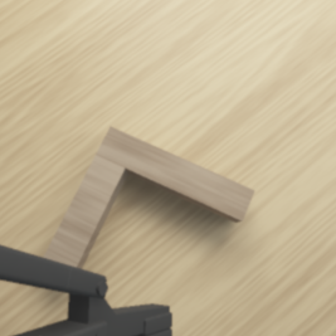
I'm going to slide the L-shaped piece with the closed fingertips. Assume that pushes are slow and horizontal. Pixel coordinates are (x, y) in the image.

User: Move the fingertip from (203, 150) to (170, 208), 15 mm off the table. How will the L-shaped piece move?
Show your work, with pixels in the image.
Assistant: In the image, it goes mostly down.
The center of mass is at (138, 191).
The push's line passes right of the center of mass.
Pushing down, right of the center of mass, turns it clockwise.
Answer: It slides, and turns clockwise by about 25° (seen from above).
